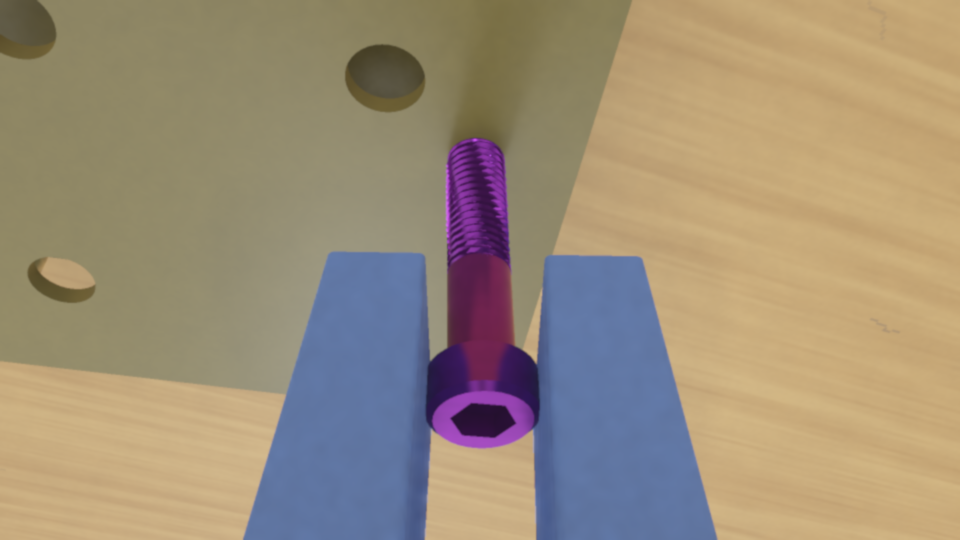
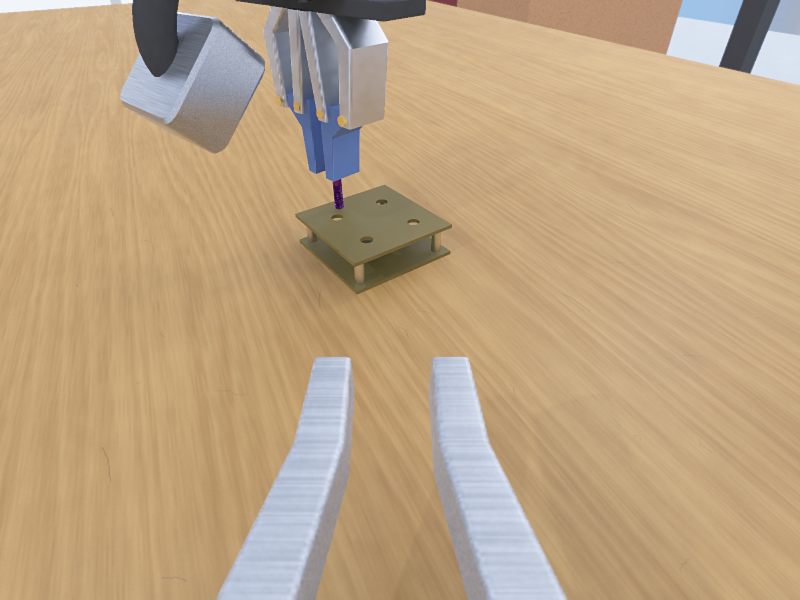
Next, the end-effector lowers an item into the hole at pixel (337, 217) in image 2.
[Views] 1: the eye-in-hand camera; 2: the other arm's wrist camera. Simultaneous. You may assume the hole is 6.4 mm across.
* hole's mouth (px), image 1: x=385, y=79
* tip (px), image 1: x=475, y=158
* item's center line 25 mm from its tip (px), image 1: x=482, y=403
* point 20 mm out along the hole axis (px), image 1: x=359, y=255
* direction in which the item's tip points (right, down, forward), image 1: [-0.01, -0.74, 0.68]
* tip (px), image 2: x=339, y=207
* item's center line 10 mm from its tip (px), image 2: x=337, y=190
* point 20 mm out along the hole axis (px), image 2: x=333, y=181
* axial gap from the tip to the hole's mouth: 0 mm
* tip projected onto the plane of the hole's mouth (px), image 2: x=339, y=208
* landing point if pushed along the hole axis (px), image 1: x=475, y=156
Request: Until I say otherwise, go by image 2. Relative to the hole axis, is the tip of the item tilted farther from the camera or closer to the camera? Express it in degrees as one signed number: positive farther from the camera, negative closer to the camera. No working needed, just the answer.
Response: -3
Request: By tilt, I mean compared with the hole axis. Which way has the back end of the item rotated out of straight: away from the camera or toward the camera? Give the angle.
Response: Away from the camera, 3°
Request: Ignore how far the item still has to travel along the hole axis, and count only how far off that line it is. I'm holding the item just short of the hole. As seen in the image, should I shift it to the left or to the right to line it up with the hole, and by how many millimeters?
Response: To the left, 2 mm
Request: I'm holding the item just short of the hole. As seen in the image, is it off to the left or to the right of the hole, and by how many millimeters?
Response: To the right, 2 mm
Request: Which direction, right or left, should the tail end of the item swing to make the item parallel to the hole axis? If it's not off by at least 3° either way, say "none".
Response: none
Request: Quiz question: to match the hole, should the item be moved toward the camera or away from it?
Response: Toward it
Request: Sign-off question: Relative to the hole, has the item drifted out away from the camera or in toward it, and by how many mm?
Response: Out away from the camera, 10 mm
